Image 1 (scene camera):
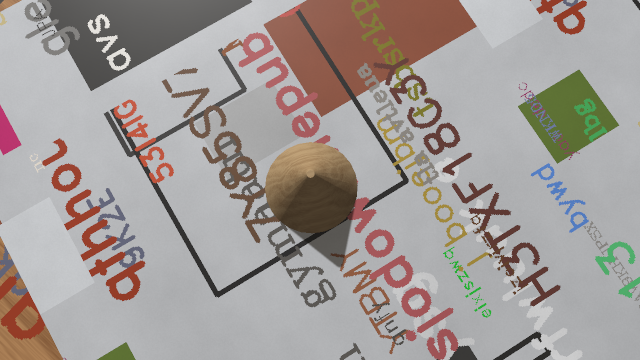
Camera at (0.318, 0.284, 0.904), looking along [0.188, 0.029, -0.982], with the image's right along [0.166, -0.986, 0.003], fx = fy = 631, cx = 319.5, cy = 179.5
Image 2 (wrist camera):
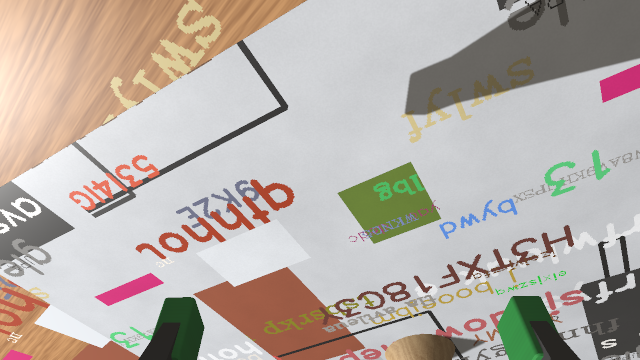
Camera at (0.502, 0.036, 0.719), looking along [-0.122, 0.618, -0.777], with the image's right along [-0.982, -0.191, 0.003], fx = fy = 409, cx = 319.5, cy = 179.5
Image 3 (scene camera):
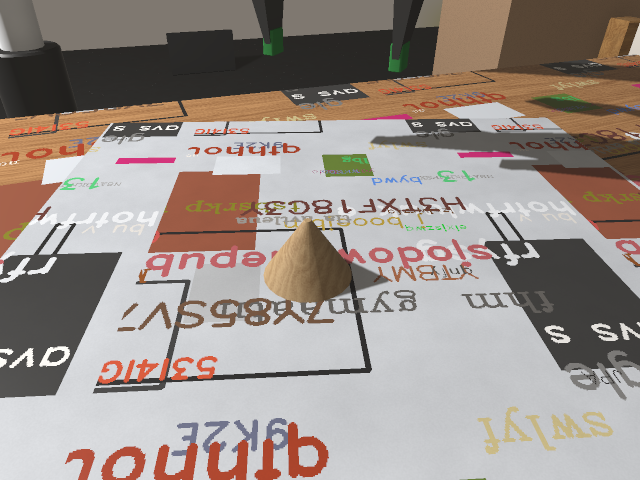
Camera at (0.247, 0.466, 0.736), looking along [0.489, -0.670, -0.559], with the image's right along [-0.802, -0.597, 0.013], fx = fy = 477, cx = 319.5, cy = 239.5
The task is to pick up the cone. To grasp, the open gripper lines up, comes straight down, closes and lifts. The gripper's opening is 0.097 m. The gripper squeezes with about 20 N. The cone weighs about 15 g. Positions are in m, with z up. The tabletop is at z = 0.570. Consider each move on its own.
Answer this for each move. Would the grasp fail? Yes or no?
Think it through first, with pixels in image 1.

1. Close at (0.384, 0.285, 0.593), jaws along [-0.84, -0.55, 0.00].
Open fingertips: (299, 86) and (377, 259)
Their height above the table: 0.023 m
Way in: clear.
The fingers overlap it by 0.005 m from their tips.
They meet a corner or a slope.
That's too steep for friction to hold.
Answer: Yes

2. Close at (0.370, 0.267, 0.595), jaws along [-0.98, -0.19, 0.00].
Open fingertips: (364, 109) and (372, 303)
Their height above the table: 0.025 m
Way in: clear.
Between the pads: nothing. They close 0.012 m to the side of it.
Answer: Yes
